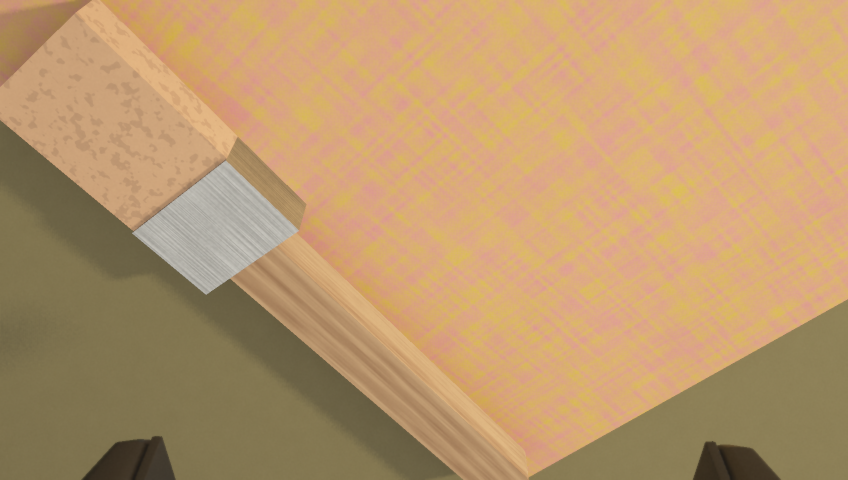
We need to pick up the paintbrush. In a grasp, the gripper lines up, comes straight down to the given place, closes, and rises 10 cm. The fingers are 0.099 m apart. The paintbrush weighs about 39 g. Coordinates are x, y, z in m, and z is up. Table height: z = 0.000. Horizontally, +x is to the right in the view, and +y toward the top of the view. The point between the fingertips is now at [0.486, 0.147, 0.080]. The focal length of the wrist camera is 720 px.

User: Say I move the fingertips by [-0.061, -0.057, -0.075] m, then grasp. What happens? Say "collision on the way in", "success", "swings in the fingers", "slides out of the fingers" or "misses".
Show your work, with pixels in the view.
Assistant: Open fingertips: [88, 378] and [397, 380]
Their height above the table: 0.005 m
Way in: a finger hits the paintbrush at [398, 409].
Answer: collision on the way in
